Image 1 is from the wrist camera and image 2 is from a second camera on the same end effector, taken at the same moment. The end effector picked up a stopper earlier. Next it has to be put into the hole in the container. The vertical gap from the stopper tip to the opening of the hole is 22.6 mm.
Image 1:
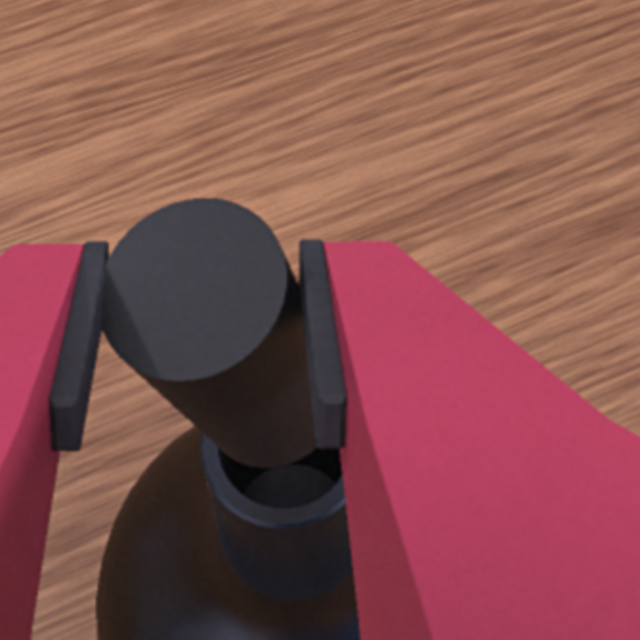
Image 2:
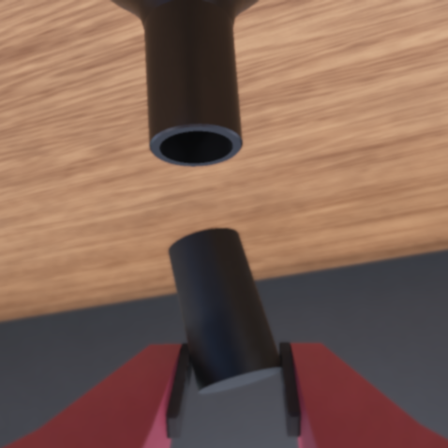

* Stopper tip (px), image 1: (270, 395)
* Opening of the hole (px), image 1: (284, 442)
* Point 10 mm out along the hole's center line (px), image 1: (280, 407)
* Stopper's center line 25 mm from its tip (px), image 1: (200, 299)
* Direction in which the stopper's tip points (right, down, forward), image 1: [0.24, 0.52, 0.82]
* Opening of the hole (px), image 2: (196, 148)
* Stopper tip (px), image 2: (204, 243)
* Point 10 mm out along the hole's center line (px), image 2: (199, 192)
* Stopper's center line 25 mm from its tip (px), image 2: (237, 365)
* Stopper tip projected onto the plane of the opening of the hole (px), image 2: (197, 139)
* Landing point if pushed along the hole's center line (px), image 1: (280, 476)
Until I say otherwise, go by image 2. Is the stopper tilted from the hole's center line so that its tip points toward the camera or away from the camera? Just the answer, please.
Away
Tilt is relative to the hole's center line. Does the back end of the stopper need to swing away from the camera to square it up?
Yes
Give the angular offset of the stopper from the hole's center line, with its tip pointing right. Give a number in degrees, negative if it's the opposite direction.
-10.7
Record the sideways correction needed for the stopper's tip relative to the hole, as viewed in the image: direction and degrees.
Right, 10.7°
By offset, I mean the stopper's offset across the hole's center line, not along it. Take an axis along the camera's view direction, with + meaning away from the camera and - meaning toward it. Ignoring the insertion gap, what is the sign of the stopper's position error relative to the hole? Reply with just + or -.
-
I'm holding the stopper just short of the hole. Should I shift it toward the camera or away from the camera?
I should shift it away from the camera.
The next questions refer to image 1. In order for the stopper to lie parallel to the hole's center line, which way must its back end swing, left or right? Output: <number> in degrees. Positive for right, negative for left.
11.3
